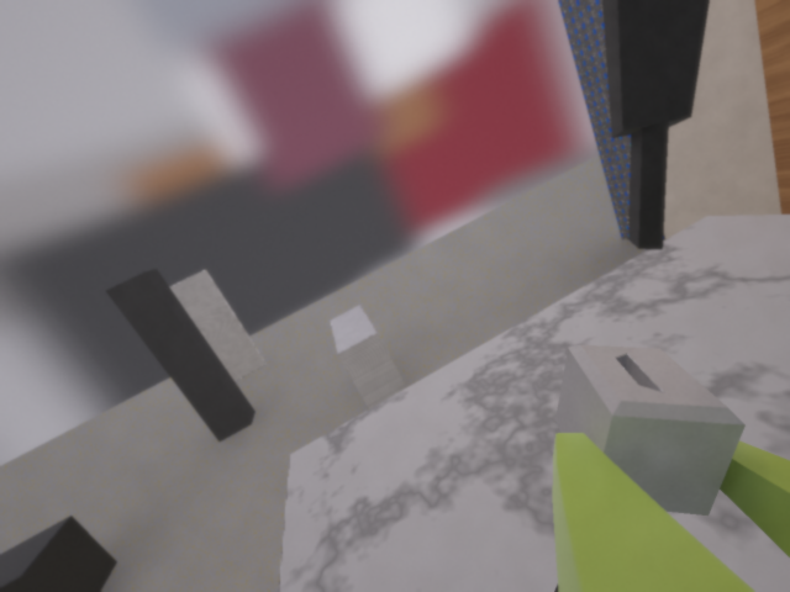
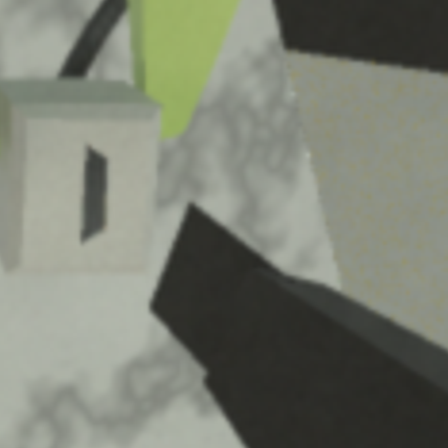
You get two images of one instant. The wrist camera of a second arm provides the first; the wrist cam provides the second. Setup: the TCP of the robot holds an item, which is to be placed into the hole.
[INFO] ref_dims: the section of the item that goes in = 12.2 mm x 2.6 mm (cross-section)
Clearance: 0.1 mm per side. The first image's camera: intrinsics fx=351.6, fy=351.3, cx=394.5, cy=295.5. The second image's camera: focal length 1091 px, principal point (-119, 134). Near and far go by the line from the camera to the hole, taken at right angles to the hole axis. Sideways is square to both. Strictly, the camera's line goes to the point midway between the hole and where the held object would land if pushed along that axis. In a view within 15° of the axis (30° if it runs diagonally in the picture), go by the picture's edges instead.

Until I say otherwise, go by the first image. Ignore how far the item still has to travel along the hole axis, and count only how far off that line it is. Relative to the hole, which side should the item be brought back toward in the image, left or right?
Right

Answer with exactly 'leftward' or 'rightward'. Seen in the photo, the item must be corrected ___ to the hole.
rightward

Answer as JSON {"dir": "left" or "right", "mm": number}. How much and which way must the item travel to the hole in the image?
{"dir": "right", "mm": 3}

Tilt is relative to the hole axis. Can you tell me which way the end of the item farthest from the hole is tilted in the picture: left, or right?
Left

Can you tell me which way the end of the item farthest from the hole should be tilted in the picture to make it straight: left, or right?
Right
